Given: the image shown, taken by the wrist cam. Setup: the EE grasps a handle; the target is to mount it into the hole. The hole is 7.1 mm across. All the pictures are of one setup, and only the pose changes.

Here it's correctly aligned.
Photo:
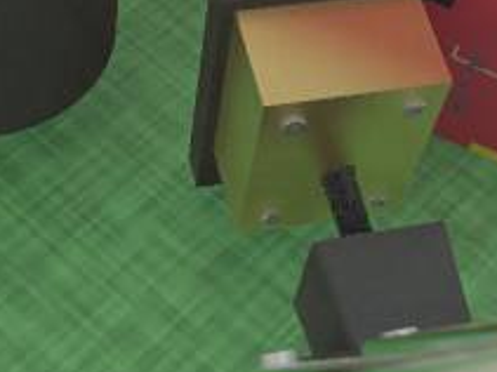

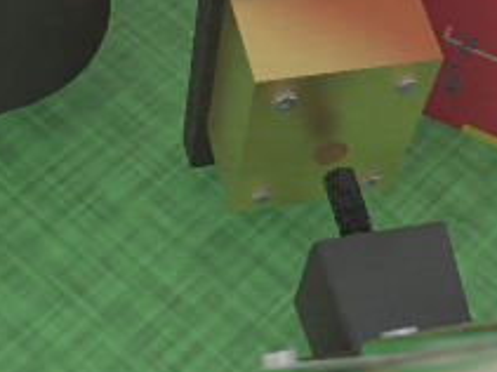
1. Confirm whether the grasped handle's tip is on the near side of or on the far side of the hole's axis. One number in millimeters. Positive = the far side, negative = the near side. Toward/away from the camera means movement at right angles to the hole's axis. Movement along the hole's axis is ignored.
+0.2

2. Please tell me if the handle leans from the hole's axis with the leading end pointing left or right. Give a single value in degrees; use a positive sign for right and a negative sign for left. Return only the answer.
0
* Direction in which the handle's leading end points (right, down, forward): [-0.25, -0.88, 0.40]

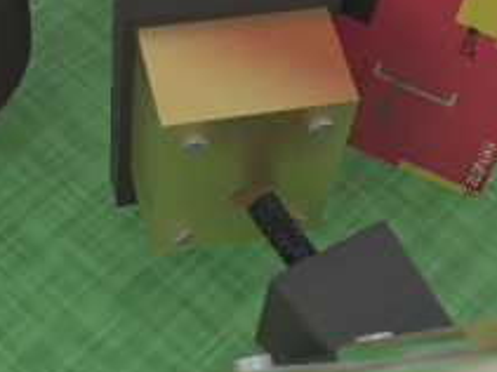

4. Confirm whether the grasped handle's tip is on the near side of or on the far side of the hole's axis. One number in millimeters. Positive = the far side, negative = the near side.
+1.4

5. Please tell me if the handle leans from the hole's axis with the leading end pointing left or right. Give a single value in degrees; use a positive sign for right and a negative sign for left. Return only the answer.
-18
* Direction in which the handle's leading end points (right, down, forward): [-0.55, -0.77, 0.33]

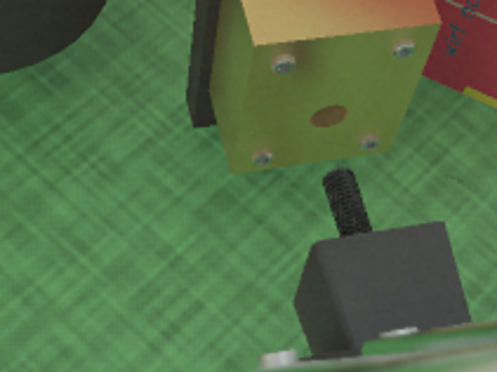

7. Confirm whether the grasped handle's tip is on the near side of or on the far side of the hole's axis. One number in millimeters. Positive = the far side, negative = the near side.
+0.7

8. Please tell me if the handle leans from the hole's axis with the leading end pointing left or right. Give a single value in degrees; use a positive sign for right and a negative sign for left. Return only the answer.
-1
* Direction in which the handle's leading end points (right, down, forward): [-0.26, -0.87, 0.41]

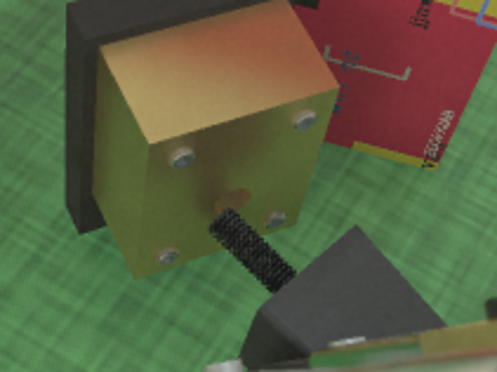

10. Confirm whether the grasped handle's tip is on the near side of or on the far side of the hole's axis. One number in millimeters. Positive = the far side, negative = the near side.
+1.4

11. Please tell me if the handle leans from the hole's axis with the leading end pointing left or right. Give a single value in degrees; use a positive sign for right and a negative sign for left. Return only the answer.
-17
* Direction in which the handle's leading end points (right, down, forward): [-0.70, -0.69, 0.17]

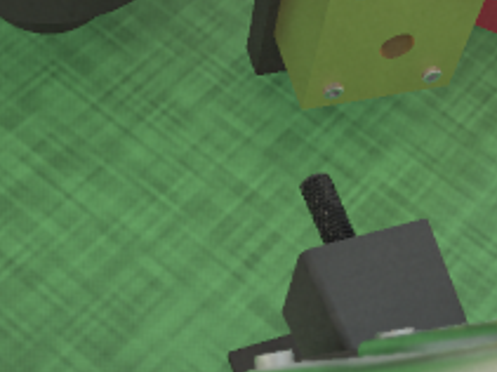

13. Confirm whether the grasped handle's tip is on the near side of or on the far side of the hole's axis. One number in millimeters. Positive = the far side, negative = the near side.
-9.8

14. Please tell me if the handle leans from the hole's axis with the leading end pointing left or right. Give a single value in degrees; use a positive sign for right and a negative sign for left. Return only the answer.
-3
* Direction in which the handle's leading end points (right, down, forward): [-0.35, -0.85, 0.39]

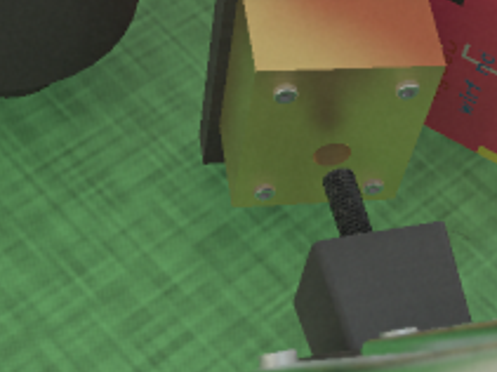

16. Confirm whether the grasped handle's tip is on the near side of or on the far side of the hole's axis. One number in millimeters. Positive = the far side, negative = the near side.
-1.5

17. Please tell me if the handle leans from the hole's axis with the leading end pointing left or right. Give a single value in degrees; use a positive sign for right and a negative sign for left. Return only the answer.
-6
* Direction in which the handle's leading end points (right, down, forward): [-0.26, -0.87, 0.41]

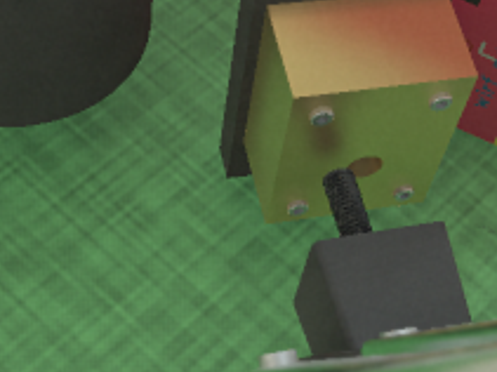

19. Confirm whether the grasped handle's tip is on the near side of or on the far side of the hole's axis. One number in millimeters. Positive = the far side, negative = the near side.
-5.1

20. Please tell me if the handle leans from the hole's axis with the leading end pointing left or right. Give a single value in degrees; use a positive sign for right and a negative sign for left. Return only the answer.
-1
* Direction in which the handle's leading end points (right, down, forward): [-0.26, -0.87, 0.41]
